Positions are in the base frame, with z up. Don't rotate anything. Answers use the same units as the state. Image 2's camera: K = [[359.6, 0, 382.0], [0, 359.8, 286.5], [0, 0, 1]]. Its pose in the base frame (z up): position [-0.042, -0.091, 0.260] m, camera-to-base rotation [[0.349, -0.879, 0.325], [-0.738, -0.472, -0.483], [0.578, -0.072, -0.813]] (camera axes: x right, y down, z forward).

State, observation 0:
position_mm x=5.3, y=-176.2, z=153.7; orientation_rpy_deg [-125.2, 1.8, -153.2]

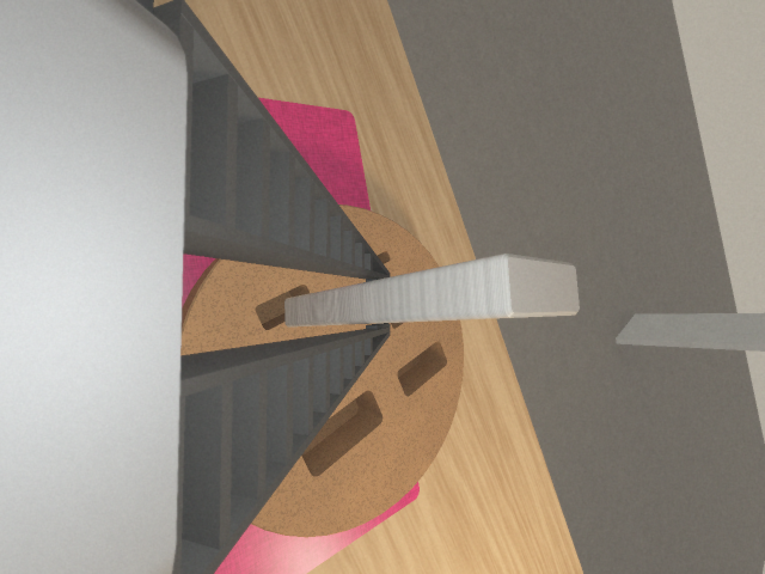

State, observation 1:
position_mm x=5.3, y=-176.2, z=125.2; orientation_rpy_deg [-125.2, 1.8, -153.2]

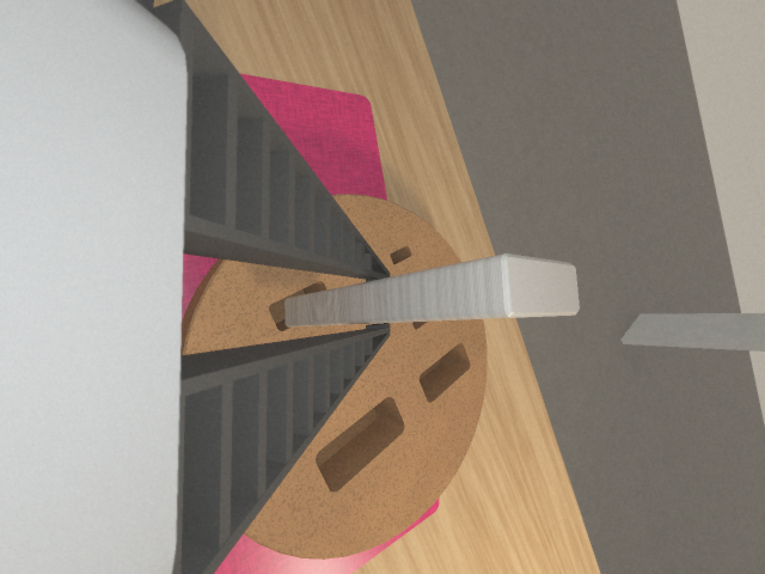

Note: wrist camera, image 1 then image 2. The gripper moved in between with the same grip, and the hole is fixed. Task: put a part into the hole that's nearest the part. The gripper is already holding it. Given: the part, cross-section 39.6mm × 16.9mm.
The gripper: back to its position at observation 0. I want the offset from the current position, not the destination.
x=0.0, y=0.0, z=28.5
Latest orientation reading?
[-125.2, 1.8, -153.2]
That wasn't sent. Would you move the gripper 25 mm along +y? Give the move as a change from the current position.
x=0.0, y=25.0, z=0.0
